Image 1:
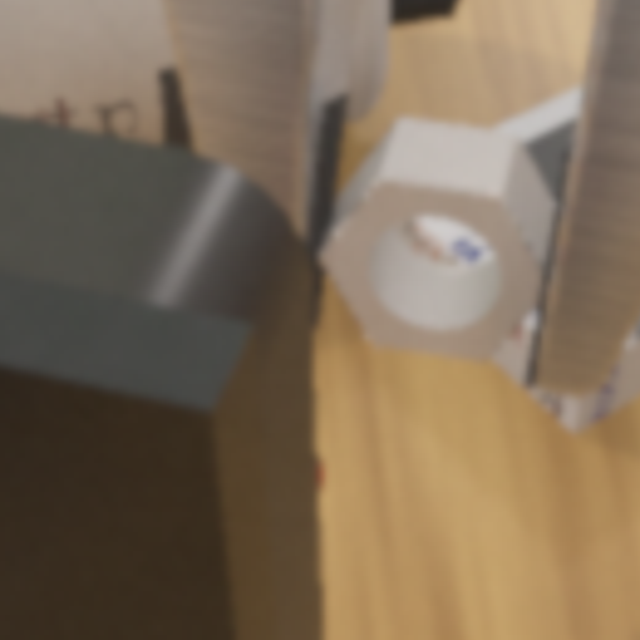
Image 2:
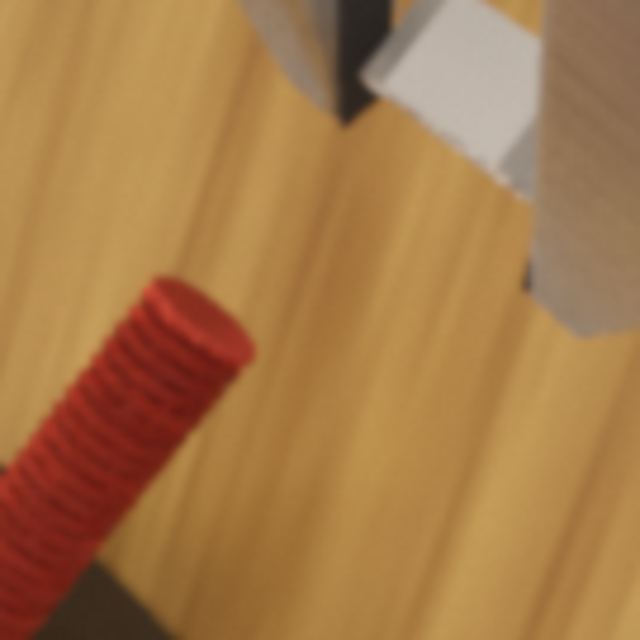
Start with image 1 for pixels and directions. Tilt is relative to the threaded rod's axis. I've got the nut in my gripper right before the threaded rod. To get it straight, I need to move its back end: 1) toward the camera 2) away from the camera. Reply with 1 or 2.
1
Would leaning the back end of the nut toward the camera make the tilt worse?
No
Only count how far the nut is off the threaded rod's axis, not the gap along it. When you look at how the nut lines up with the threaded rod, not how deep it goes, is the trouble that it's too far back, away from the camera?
No
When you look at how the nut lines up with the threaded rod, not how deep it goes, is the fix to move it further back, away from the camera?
Yes
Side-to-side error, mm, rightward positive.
8 mm
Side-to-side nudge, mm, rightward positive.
-8 mm
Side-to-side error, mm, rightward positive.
8 mm
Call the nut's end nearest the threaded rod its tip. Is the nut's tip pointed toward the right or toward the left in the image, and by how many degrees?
Toward the right, 3°
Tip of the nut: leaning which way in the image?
Right
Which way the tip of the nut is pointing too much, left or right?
It points too much to the right.
